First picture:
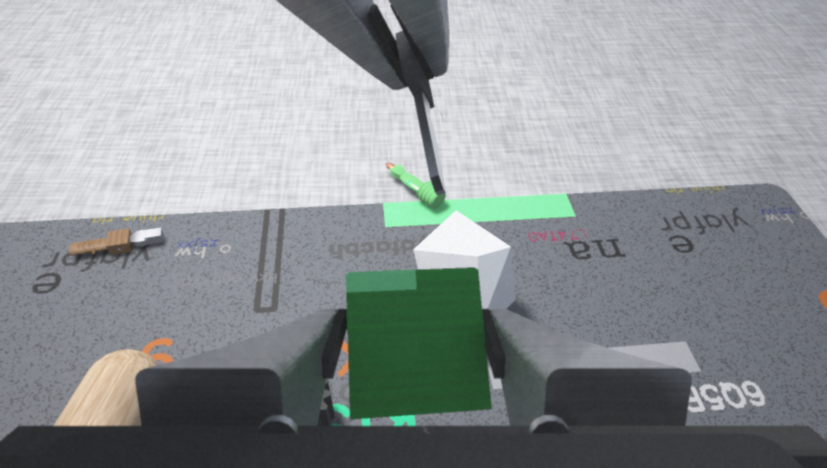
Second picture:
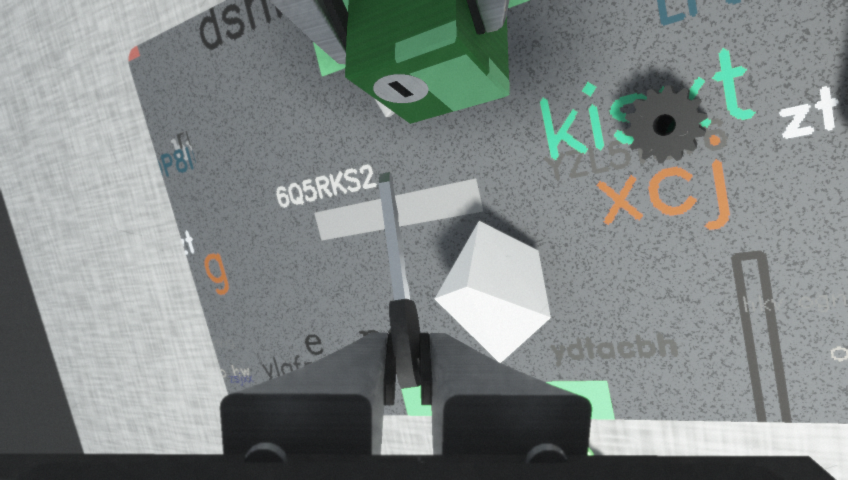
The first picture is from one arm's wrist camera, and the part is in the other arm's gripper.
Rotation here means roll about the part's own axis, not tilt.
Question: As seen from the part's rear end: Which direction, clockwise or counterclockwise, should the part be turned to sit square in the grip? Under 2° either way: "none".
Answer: clockwise
